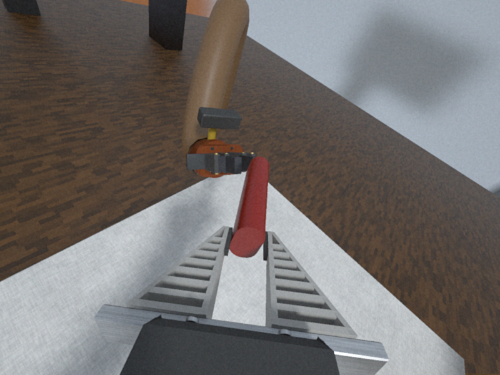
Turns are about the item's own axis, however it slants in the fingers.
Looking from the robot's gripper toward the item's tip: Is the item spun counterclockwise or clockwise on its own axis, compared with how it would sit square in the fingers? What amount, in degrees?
Clockwise, 16°
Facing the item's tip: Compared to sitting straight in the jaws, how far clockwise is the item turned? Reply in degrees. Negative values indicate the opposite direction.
-16
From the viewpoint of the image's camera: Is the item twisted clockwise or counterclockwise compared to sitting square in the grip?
Clockwise
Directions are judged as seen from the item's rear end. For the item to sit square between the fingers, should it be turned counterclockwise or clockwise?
Counterclockwise
